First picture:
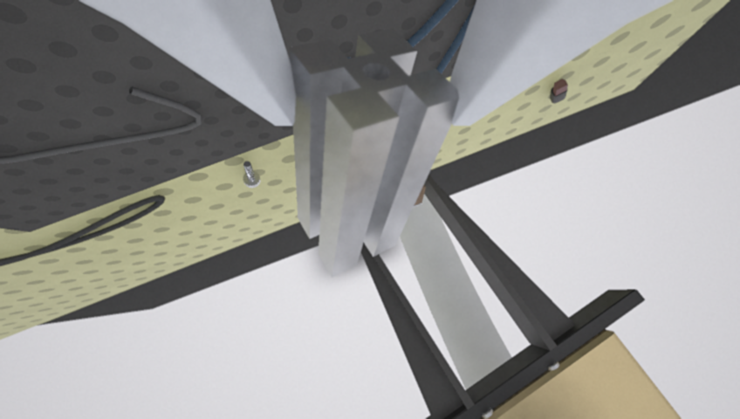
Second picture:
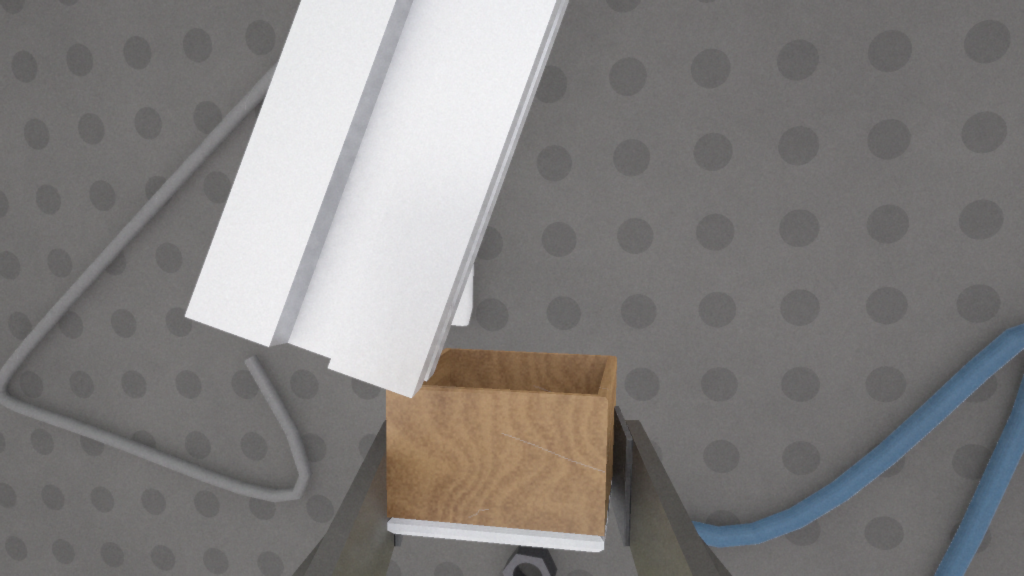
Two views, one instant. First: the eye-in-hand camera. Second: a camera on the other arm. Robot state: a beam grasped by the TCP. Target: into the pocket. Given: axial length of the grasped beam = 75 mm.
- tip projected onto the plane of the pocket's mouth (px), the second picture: [326, 394]
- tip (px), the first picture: [346, 231]
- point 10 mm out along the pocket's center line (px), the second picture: [514, 311]

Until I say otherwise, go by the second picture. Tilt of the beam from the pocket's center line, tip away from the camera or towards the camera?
towards
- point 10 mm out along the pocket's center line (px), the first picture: [375, 159]
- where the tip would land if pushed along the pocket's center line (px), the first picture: [348, 235]
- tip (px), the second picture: [326, 349]
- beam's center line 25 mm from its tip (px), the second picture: [385, 186]

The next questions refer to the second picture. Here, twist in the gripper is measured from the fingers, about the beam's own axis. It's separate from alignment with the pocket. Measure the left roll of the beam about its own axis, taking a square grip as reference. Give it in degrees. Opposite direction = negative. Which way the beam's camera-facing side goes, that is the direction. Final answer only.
-32
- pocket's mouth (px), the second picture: [513, 368]
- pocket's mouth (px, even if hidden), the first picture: [376, 169]

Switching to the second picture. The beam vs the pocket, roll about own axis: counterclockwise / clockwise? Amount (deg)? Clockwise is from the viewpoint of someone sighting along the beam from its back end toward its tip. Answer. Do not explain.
10° counterclockwise

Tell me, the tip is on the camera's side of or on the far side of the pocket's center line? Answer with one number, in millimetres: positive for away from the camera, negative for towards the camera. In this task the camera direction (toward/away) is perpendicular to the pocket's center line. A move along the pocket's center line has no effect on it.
-17

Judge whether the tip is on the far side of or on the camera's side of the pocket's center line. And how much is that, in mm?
17 mm to the camera's side

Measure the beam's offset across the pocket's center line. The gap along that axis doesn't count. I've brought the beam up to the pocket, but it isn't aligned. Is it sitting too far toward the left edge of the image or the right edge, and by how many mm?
The left edge, 29 mm

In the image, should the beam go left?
No
